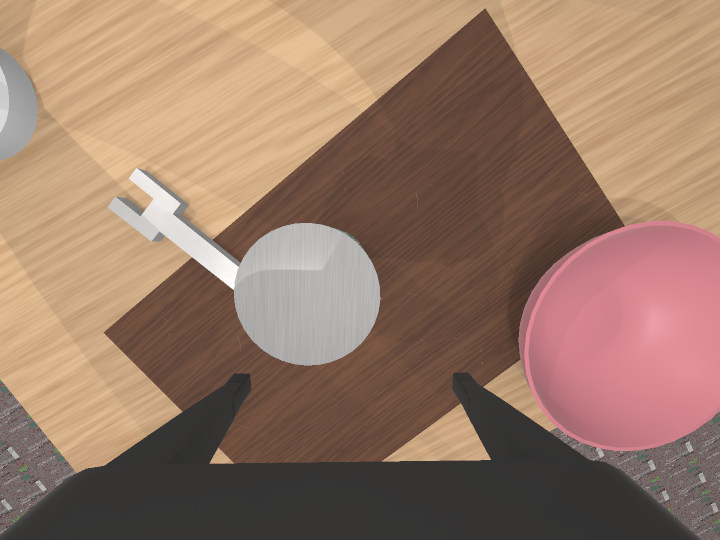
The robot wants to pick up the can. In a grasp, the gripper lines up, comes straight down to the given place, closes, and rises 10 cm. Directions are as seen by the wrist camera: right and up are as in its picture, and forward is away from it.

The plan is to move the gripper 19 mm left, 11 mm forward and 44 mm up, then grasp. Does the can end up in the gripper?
Yes

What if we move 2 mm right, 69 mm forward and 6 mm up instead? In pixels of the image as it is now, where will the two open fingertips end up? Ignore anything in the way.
(294, 332) and (421, 332)

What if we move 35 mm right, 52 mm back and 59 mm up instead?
(305, 234) and (657, 237)
